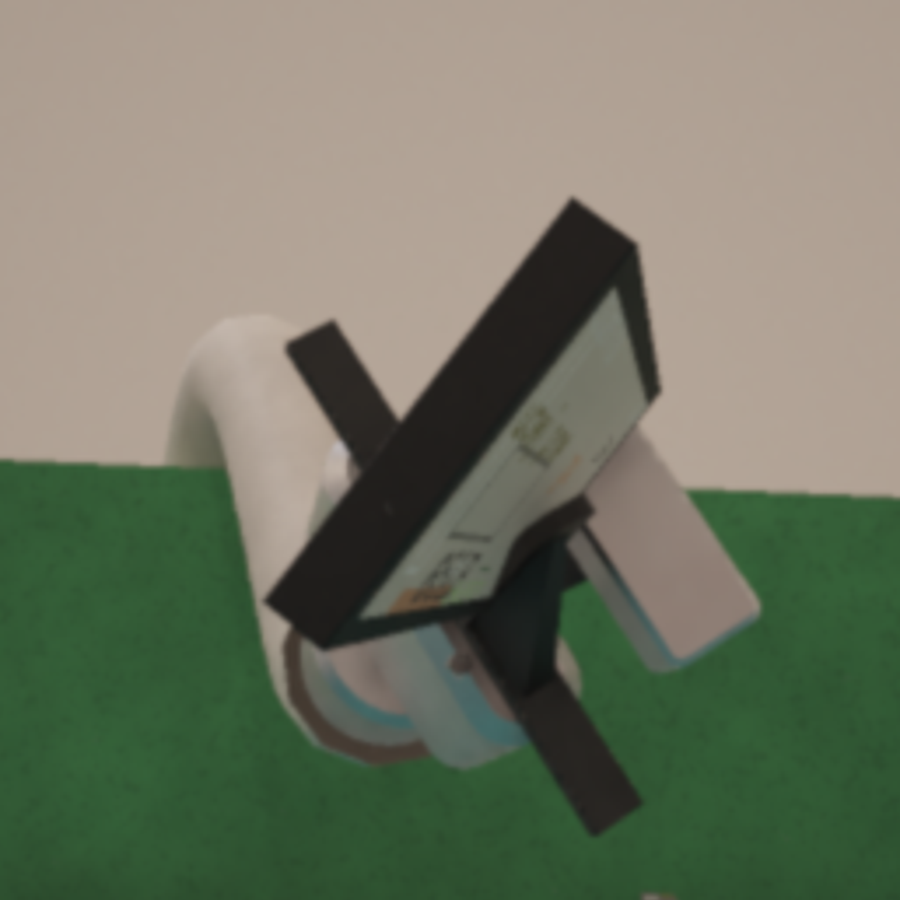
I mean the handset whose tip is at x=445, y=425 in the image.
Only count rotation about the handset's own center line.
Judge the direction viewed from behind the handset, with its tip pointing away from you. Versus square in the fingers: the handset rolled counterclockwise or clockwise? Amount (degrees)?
Clockwise, 18.6°
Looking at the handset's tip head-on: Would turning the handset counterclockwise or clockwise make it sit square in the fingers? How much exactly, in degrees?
Clockwise, 18.6°
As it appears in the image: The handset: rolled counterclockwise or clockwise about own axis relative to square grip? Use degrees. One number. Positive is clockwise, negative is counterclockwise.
-18.6
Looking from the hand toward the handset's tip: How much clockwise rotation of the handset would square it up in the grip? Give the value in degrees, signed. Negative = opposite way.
-18.6
